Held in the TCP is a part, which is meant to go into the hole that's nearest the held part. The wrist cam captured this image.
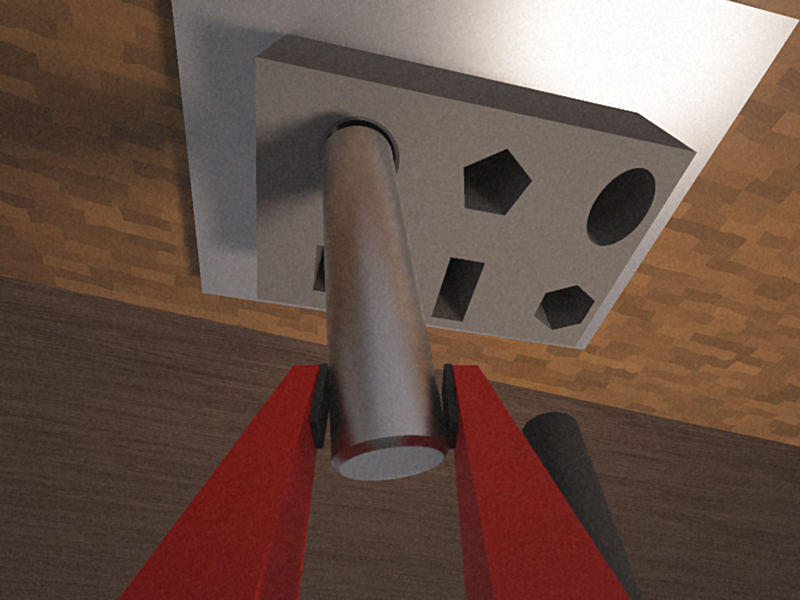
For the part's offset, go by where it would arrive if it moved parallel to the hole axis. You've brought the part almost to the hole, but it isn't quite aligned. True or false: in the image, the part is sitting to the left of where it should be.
True

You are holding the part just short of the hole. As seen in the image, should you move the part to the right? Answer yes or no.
Yes

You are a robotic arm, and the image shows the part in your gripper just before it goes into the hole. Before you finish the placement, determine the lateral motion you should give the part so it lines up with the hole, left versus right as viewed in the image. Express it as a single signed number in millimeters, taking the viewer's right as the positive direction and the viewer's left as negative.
+1 mm

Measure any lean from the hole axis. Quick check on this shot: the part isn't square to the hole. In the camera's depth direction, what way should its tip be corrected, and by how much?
Away from the camera, 12.2°

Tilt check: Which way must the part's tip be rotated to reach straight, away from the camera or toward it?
The tip must be rotated 12.2° away from the camera.

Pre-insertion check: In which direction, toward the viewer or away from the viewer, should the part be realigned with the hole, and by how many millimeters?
Away from the viewer, 5 mm

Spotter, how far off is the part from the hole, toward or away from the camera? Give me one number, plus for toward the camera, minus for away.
+5 mm

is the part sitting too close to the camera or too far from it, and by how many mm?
too close to the camera, 5 mm

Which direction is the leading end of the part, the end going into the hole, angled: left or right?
left
